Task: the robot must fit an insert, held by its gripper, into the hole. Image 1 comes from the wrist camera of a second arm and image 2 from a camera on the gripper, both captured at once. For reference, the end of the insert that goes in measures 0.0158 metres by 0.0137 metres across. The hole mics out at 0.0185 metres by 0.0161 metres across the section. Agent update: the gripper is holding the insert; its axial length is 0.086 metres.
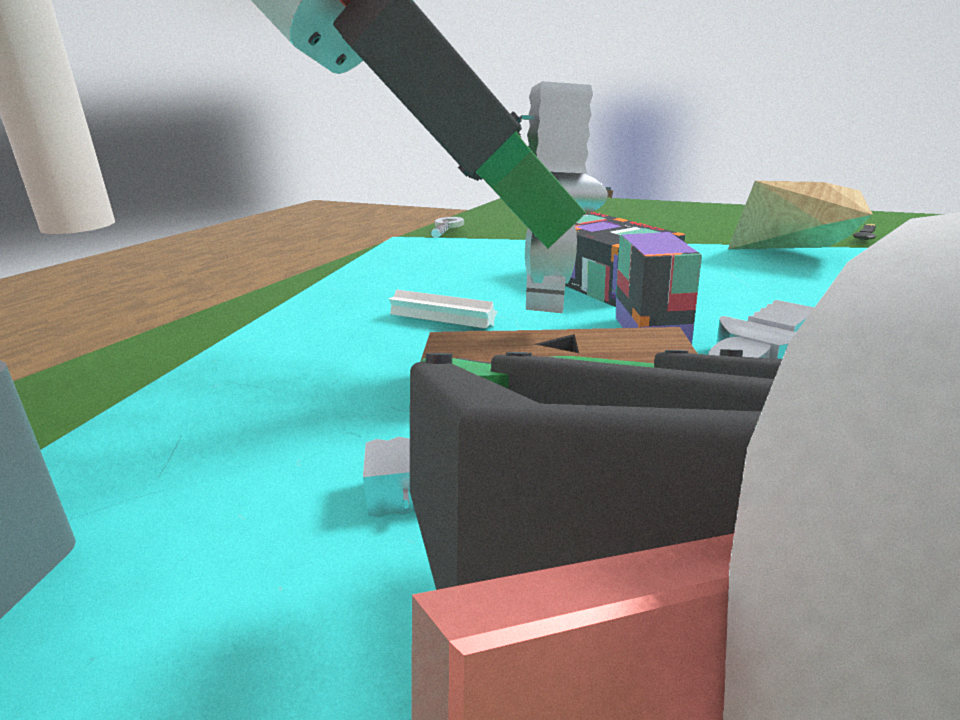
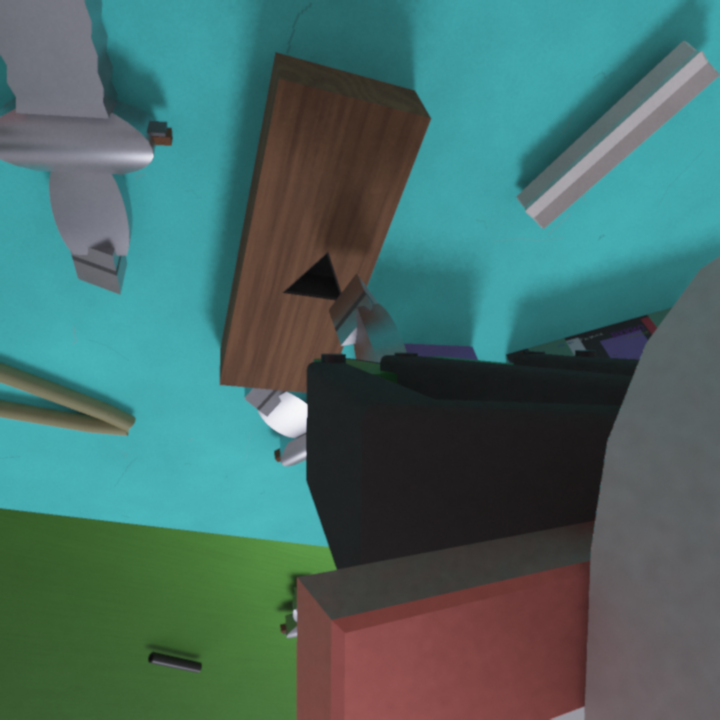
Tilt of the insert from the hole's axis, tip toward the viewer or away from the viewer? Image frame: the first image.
toward

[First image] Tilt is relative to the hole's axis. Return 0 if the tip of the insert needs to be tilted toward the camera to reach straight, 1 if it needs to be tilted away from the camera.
1

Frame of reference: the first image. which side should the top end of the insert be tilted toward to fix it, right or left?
left

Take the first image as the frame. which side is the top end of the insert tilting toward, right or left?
right
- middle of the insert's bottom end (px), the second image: [354, 294]
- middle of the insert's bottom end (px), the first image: [546, 310]
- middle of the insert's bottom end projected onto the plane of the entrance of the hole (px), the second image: [348, 271]
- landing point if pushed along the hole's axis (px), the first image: [546, 336]
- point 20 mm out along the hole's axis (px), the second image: [325, 324]
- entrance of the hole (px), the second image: [318, 282]

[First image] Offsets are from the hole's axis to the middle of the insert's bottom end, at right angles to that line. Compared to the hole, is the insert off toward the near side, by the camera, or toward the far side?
Toward the far side, 7.8 mm.

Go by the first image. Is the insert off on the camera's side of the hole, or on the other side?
the other side
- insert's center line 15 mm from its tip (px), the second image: [369, 331]

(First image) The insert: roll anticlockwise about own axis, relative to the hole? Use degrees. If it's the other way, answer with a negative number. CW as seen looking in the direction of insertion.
+14
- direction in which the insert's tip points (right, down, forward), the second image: [-0.29, -0.76, 0.58]
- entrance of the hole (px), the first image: [562, 343]
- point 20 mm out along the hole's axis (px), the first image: [563, 297]
